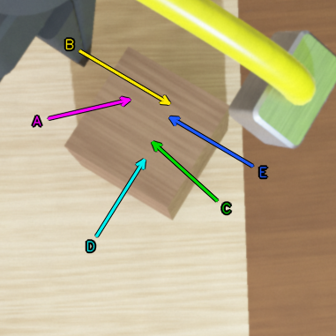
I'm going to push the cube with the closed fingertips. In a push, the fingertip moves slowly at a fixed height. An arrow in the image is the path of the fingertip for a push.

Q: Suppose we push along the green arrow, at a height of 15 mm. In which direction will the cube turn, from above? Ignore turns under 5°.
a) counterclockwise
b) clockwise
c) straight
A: c
